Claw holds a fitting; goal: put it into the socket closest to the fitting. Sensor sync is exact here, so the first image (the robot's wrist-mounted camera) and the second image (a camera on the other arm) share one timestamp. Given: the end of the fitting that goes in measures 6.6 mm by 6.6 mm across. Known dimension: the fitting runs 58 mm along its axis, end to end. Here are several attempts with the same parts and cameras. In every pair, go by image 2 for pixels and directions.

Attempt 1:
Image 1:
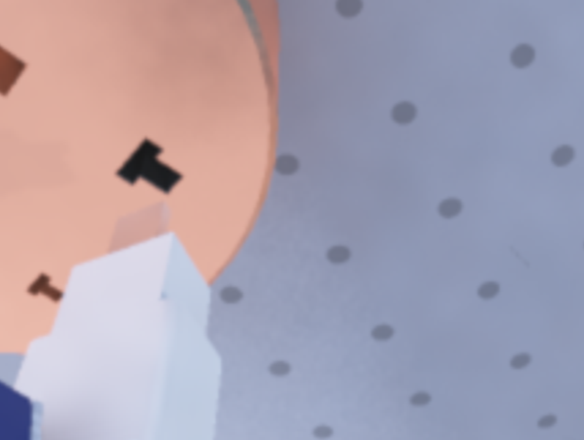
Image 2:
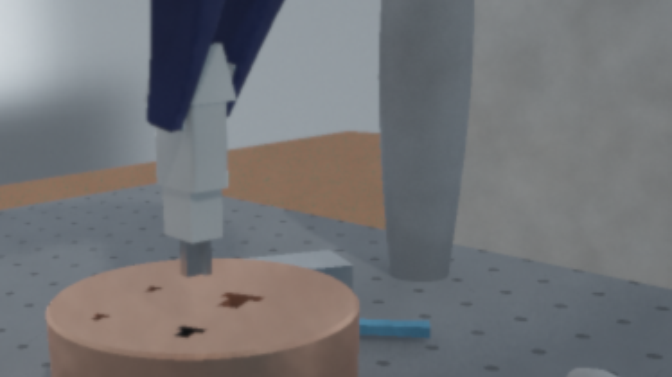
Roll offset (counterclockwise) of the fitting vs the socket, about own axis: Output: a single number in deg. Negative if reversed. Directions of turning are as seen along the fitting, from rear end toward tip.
-27
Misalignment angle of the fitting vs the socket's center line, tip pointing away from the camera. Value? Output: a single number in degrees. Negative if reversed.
0

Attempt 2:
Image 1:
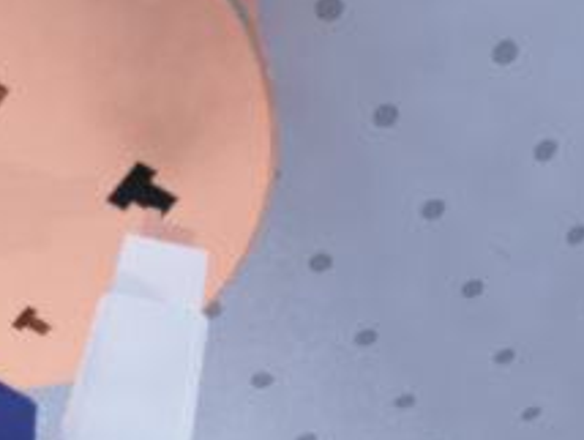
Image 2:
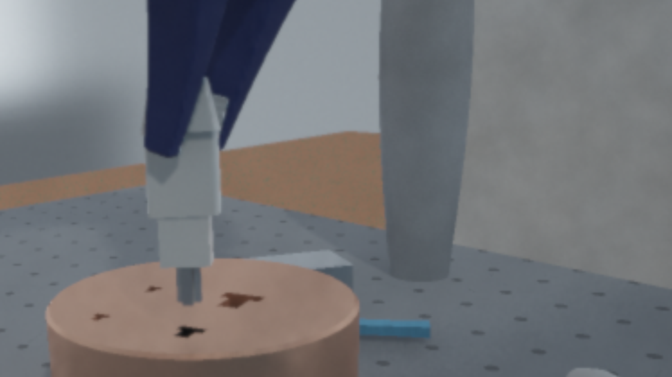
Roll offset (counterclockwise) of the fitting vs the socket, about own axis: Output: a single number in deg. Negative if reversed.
23
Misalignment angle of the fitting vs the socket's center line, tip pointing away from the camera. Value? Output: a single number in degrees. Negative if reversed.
-6

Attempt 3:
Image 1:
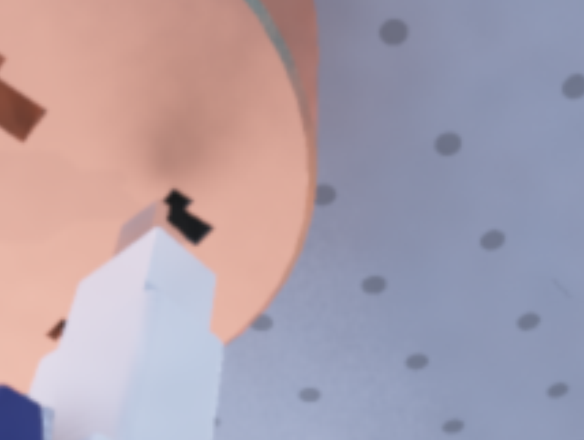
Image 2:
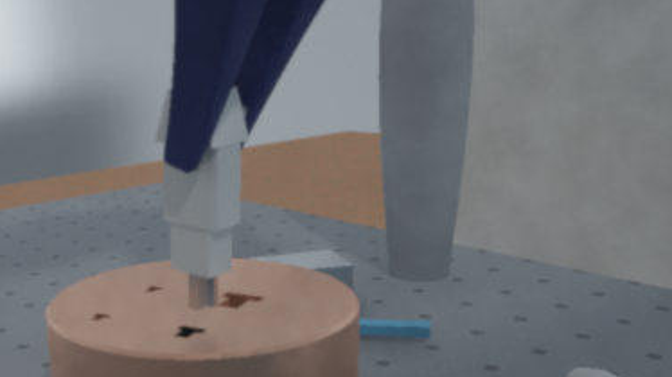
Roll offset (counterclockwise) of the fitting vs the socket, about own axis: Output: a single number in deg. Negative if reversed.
-10
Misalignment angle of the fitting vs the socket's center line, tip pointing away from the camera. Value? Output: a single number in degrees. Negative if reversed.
2
